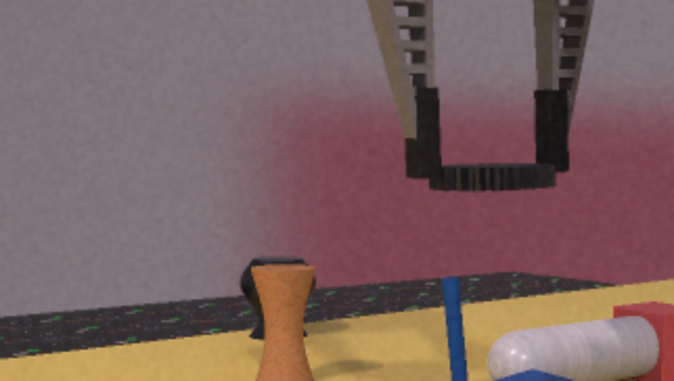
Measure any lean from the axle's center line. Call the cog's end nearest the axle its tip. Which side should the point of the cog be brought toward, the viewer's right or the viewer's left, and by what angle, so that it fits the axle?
The viewer's right, 3°
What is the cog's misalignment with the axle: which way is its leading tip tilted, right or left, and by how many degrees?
Left, 3 degrees
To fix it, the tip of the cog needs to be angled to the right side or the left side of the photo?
It needs to be angled to the right side.
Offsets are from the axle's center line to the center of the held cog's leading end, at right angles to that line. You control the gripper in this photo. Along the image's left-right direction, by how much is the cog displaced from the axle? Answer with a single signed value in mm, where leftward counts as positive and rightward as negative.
-16 mm
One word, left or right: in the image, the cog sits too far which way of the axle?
right
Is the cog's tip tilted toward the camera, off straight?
Yes.
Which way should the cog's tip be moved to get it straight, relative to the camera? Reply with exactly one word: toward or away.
away
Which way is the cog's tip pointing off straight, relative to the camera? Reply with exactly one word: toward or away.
toward
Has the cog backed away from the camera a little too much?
Yes
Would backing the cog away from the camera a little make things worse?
Yes
